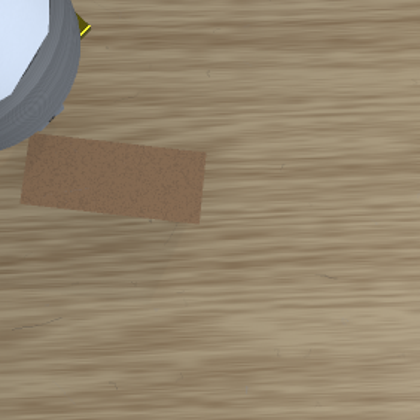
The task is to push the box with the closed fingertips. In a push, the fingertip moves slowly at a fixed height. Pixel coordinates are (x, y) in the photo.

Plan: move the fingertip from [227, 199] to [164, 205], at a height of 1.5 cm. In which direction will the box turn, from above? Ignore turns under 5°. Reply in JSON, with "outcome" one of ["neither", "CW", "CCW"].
{"outcome": "CW"}
